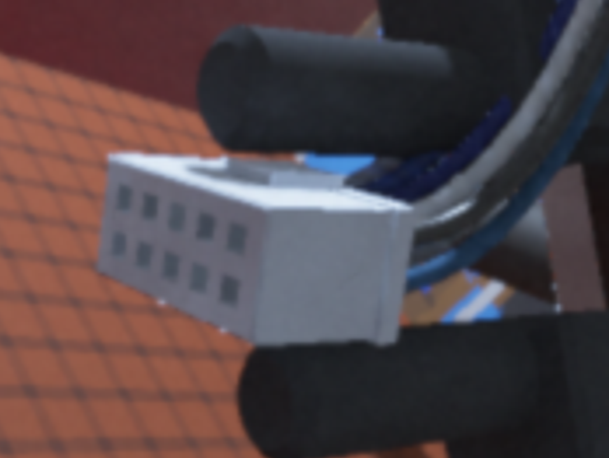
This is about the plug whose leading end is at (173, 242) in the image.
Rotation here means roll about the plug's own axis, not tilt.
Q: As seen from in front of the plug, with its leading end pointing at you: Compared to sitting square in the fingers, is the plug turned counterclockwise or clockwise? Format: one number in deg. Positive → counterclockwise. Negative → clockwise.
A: -24
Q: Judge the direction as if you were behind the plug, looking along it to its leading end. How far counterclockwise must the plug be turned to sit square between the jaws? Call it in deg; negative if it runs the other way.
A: -24
